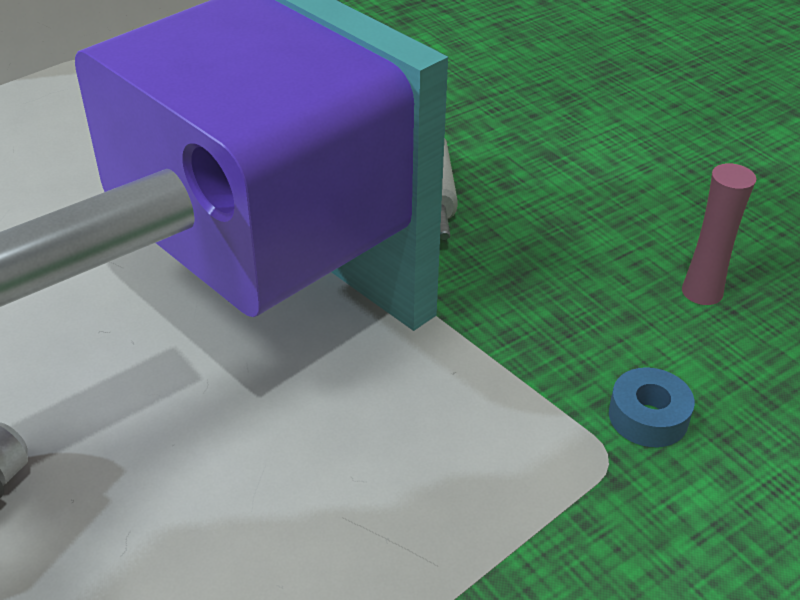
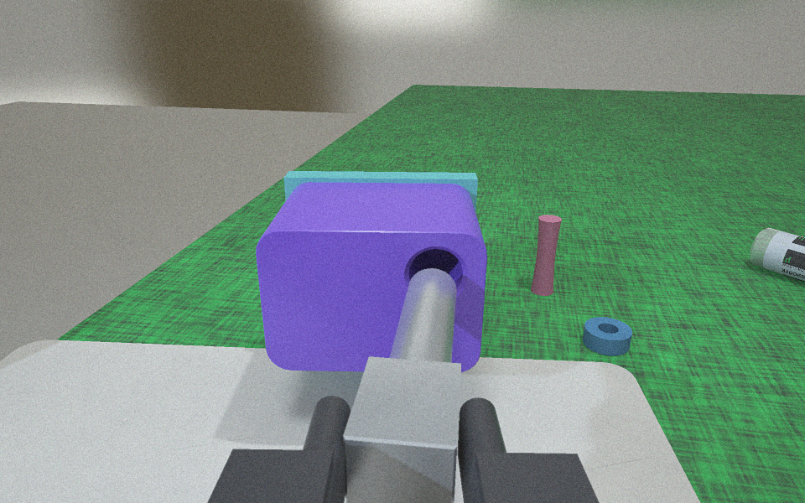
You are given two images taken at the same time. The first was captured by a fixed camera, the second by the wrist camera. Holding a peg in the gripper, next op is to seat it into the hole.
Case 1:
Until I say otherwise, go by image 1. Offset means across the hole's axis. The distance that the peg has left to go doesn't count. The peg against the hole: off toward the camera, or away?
away
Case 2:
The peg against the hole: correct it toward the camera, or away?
toward the camera
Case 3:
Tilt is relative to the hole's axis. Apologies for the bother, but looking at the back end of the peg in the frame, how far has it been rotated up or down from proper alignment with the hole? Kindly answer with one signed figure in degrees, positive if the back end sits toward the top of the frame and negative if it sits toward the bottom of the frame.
+4.5°
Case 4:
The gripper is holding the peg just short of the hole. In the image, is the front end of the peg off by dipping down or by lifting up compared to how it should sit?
down
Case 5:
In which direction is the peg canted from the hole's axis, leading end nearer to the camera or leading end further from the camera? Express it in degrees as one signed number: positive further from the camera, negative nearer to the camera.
-3.8
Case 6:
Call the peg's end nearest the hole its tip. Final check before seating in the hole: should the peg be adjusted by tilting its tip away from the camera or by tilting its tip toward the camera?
It should be adjusted by tilting its tip 3.8° away from the camera.
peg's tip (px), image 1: [178, 198]
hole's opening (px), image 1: [207, 183]
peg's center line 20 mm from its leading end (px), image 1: [108, 226]
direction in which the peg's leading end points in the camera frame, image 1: [0.78, -0.40, 0.48]
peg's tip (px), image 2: [432, 290]
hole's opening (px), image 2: [436, 275]
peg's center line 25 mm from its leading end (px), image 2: [426, 326]
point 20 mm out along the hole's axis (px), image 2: [438, 302]
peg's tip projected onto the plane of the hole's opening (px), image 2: [431, 279]
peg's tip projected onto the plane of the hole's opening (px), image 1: [205, 185]
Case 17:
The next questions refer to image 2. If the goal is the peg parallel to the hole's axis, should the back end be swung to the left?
no
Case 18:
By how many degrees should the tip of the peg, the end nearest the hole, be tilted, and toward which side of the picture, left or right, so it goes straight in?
5.7° to the left
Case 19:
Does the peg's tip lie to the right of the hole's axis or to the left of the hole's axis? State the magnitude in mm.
1.6 mm left
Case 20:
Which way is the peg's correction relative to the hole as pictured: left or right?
Right
